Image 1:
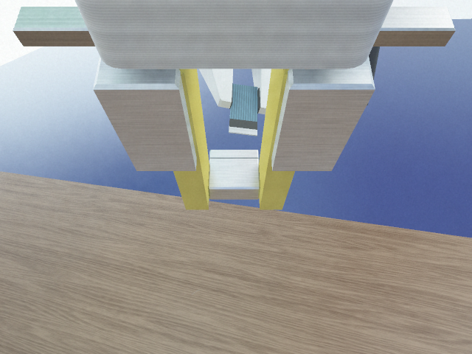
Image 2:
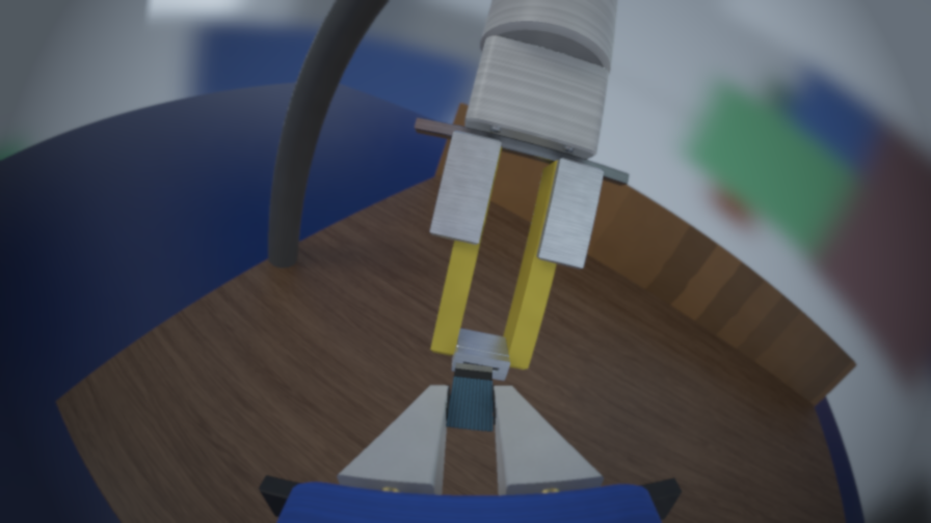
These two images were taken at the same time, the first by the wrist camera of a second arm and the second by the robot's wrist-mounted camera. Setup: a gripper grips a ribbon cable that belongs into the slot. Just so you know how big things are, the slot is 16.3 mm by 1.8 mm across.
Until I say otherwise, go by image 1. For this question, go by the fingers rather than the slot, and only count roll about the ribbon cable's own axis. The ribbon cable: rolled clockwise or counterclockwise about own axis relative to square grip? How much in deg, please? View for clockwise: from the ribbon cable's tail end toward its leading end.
6.0 degrees clockwise
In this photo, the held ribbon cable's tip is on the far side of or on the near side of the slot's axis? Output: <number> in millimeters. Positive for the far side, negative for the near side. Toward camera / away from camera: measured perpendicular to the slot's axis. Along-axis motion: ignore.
-6.3
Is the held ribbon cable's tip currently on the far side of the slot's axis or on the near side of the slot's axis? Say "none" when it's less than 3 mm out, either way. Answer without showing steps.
Near side
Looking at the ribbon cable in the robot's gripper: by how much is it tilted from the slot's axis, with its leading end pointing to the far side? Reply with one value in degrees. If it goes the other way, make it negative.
-0.1
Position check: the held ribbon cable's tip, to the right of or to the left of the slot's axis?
Right
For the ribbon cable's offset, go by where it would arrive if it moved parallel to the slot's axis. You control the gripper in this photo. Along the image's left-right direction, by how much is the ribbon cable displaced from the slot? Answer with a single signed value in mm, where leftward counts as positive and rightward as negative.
-4.8 mm
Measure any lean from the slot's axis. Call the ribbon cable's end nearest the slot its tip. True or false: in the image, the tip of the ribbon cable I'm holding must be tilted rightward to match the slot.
True
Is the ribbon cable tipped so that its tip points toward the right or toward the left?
Its tip points toward the left.
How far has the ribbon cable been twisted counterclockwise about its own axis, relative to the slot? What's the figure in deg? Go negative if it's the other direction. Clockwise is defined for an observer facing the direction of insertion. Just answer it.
6.9
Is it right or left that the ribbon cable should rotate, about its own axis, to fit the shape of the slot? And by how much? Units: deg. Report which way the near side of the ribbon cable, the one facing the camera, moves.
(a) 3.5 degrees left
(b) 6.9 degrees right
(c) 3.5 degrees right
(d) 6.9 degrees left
d
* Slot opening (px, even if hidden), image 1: [234, 156]
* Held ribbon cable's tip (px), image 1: [243, 134]
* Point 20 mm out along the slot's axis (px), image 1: [234, 128]
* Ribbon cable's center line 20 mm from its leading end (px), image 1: [244, 107]
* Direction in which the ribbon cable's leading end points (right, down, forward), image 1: [-0.04, 0.81, -0.58]
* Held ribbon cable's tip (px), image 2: [474, 365]
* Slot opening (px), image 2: [480, 366]
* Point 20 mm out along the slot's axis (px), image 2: [481, 393]
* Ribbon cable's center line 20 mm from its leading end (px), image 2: [471, 394]
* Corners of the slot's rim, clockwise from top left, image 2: [463, 361], [498, 368], [497, 371], [462, 364]
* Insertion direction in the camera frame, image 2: [0.02, -0.30, 0.95]
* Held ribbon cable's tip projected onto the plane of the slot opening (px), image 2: [473, 353]
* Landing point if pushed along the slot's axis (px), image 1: [243, 148]
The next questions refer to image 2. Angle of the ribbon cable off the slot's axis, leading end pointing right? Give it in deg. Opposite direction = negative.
2.4
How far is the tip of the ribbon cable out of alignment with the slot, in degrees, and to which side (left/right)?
2.4 degrees, right
